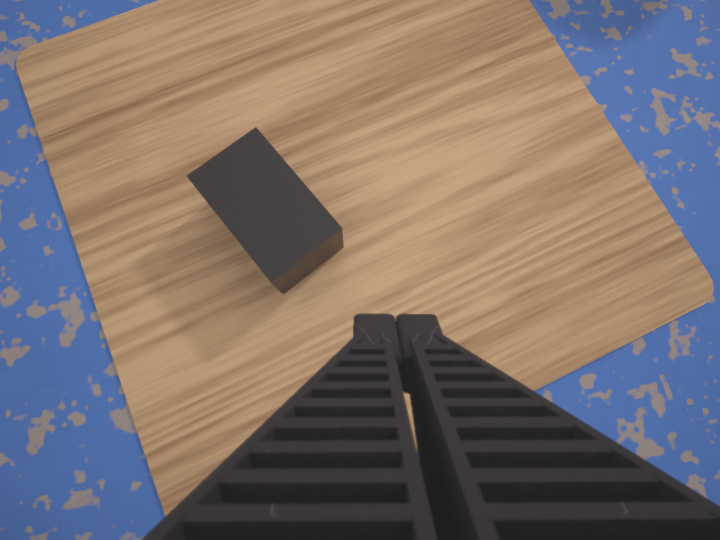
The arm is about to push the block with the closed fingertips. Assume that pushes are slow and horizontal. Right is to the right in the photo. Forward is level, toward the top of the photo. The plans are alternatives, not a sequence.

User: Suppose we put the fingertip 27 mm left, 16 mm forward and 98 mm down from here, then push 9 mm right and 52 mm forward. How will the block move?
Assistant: It slides, and turns counterclockwise by about 30° (seen from above).

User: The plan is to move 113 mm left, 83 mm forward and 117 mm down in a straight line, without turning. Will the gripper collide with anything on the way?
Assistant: Yes

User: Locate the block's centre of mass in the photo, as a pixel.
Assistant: (270, 213)

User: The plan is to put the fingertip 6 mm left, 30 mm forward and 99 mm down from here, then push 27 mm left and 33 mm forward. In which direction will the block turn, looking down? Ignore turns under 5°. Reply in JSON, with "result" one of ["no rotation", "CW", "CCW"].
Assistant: {"result": "CCW"}

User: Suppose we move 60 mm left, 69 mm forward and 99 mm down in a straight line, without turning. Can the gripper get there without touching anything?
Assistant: No.
